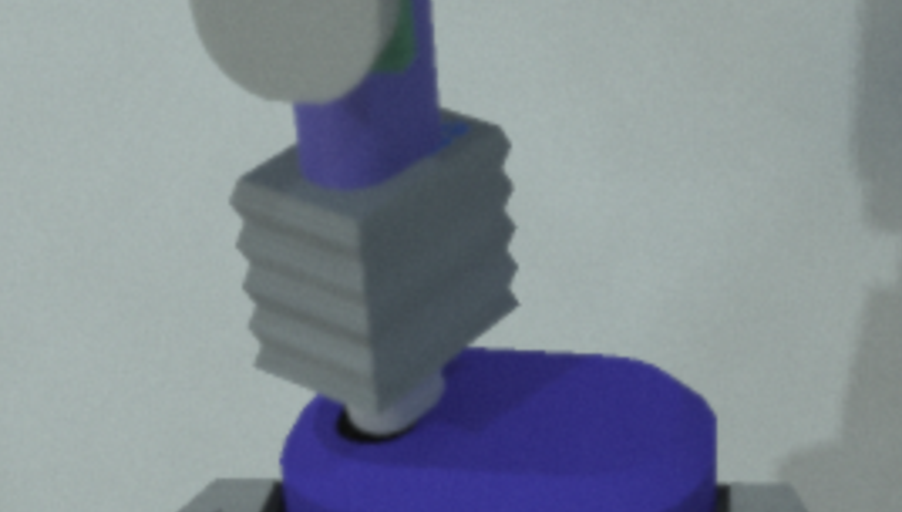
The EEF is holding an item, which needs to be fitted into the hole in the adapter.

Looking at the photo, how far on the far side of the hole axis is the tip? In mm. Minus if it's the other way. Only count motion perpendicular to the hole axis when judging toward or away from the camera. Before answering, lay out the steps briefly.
Tip at [396, 404], hole at [381, 412]
Gap along the axis ≈ 1.3 mm
Pushed straight in, it lands at [398, 419]
Its miss has a component of 9.4 px closer to the camera
Scale that way ≈ 7.62 px/mm
Offset = 9.4 / 7.62 = 1.2 mm
=> -1.2

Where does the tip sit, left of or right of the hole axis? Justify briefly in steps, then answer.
Tip at [396, 404], hole at [381, 412]
Gap along the axis ≈ 1.3 mm
Pushed straight in, it lands at [398, 419]
Its miss has a component of 16.4 px right
Scale that way ≈ 14.86 px/mm
Offset = 16.4 / 14.86 = 1.1 mm
=> Right

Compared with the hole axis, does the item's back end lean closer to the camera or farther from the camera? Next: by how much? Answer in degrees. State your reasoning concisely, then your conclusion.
If it were straight, the item would be seen about 59° from end-on
It's seen about 54° from end-on
Its back end leans 59 - 54 = 5° closer to the camera, so its tip points farther from the camera
=> Closer, 5°

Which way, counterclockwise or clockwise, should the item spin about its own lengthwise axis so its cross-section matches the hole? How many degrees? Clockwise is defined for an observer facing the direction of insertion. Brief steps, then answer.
Across its tip, its midline runs from [370, 393] to [423, 414]
Matched to the hole, that would run from [363, 401] to [429, 407]
So it's rolled about 24° clockwise
=> Counterclockwise, 24°
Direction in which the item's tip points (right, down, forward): [-0.01, 0.81, 0.58]
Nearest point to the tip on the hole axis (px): [379, 396]
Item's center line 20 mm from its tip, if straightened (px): [367, 131]
